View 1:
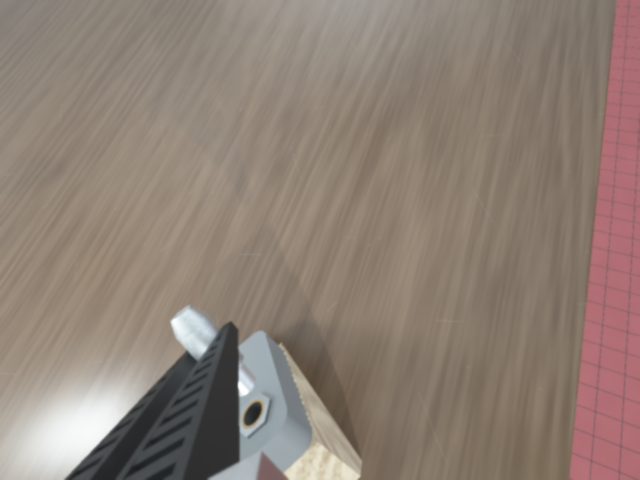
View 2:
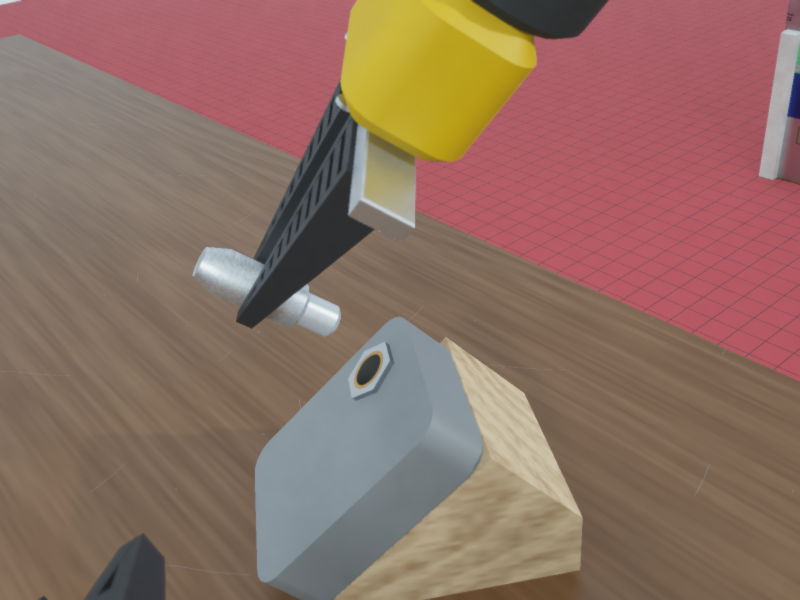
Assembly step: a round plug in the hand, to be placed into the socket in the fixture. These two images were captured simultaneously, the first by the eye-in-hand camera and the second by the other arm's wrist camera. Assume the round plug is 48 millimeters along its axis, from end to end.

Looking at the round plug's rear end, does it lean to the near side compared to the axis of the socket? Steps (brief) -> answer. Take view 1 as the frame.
Tip at (248, 388)
30 mm back along its center line: (207, 342)
If it were straight, that would be at (203, 352)
The difference has a component of 4.3 px to the far side
At about 0.97 px/mm, that's 4.3 / 0.97 = 4.4 mm
Its rear end leans asin(4.4 / 30) = 8° that way, so its tip points to the near side
Answer: No
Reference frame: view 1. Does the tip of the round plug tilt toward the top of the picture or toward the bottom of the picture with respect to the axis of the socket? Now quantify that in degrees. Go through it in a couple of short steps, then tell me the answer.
Tip at (248, 388)
30 mm back along its center line: (207, 342)
If it were straight, that would be at (203, 352)
The difference has a component of 10.2 px toward the top of the picture
At about 2.58 px/mm, that's 10.2 / 2.58 = 4.0 mm
Its rear end leans asin(4.0 / 30) = 8° that way, so its tip points toward the bottom of the picture
Answer: 8 deg down
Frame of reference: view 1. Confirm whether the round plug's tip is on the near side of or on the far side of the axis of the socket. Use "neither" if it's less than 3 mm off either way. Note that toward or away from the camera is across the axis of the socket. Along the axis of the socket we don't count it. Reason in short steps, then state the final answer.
View 1: tip at (248, 388), socket at (252, 413)
View 2: tip at (335, 323), socket at (368, 369)
Let g be the gap along the axis, d the offset away from view 1's camera, and s the offset downward in view 1
s ≈ -7.3 mm
In view 1 it looks 7.9 mm out along the axis: 0.79 g + 0.61 d + 0.02 s = 7.9
In view 2 it looks -6.8 mm across the axis (down is positive): 1.0 d - 0.05 s = -6.8
Solving: g = 15.7 mm, d = -7.2 mm
Answer: Near side
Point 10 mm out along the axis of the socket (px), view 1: (239, 403)
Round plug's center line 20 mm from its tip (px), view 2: (281, 298)
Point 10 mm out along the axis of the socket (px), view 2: (345, 354)
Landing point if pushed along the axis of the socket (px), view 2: (370, 346)
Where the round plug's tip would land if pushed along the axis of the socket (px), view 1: (269, 404)
